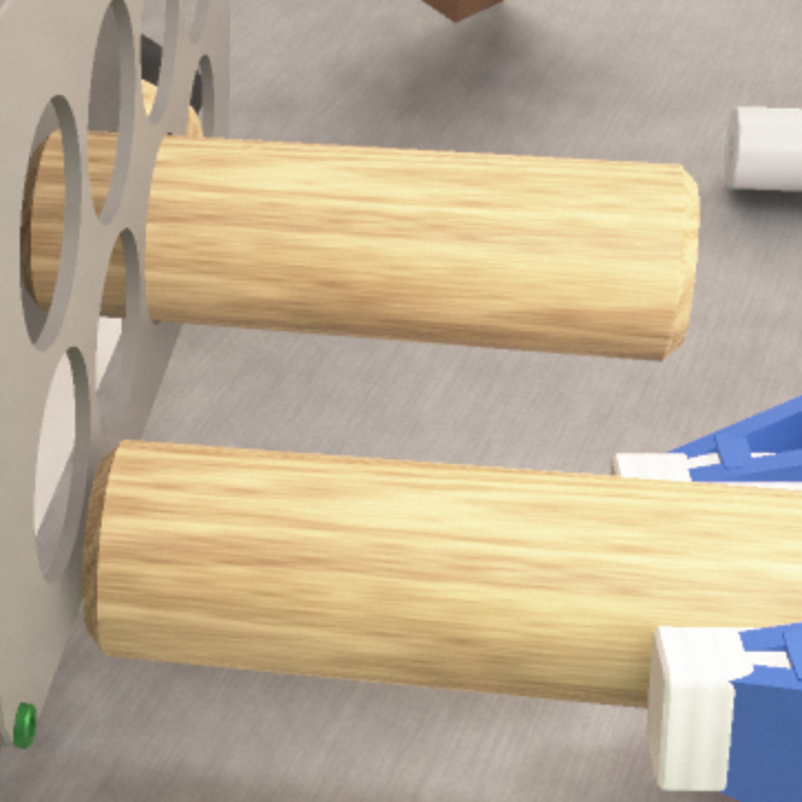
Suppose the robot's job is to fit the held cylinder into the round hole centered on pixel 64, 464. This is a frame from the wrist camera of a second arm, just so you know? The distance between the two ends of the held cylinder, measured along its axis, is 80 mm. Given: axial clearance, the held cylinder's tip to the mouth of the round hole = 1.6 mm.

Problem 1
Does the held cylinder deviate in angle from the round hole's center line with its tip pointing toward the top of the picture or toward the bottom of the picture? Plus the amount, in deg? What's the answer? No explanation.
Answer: Down, 1°

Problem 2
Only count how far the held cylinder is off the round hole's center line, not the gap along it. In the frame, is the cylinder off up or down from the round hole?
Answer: down

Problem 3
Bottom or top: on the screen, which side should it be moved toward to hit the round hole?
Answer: top

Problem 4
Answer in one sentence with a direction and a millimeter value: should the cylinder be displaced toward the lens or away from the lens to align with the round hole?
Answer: It should be displaced 15.2 mm toward the lens.

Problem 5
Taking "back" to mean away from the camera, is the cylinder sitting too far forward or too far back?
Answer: too far back
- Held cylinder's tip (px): [99, 546]
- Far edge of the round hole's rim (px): [87, 469]
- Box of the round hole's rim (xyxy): [34, 347, 90, 583]
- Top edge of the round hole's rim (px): [76, 346]
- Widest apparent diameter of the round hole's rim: 238 px
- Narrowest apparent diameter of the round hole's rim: 51 px
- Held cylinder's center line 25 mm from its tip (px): [327, 565]
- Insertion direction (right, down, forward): [-0.97, -0.08, 0.22]
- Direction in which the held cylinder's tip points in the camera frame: [-0.98, -0.06, 0.19]
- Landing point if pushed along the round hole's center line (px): [85, 544]
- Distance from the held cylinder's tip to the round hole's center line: 17.2 mm
